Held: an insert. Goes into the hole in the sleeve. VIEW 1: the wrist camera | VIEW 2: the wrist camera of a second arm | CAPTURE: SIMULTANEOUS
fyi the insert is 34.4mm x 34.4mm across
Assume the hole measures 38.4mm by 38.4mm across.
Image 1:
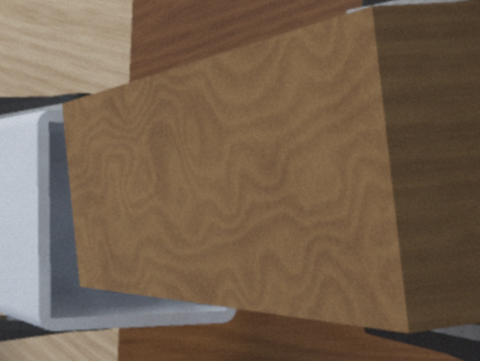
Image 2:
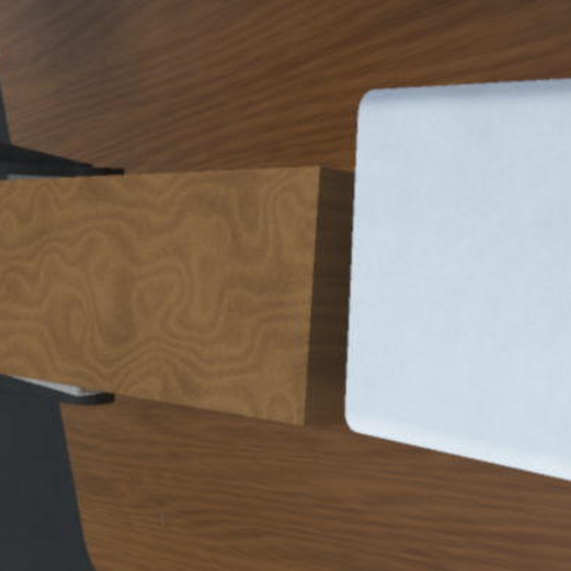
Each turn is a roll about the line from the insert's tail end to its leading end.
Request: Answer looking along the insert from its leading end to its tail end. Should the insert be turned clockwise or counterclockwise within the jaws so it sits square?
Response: Counterclockwise
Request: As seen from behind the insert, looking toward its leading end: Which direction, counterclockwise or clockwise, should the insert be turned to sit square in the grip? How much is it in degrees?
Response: Clockwise, 4.6 degrees
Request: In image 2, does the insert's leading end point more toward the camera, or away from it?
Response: Toward
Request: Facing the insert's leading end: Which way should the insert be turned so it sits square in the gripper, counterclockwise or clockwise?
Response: Counterclockwise
